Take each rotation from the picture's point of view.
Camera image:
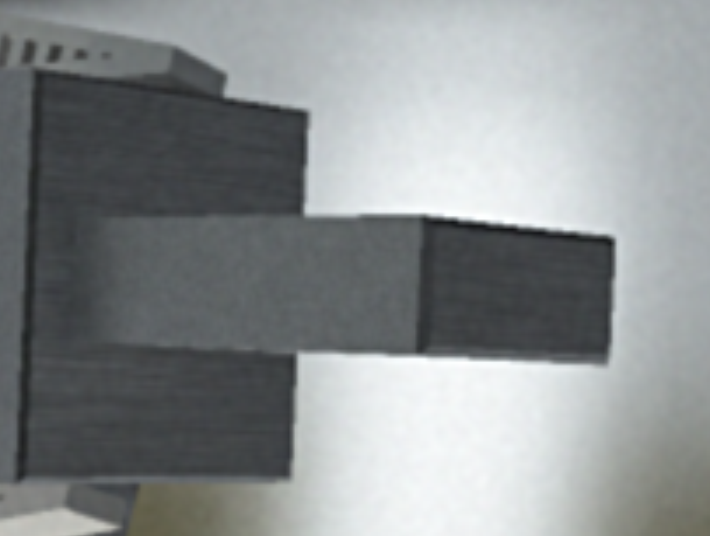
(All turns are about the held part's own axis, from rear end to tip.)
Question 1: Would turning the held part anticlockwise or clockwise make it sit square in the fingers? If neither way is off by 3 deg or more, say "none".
Clockwise

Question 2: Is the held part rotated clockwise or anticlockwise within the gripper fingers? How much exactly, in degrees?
Anticlockwise, 15 deg
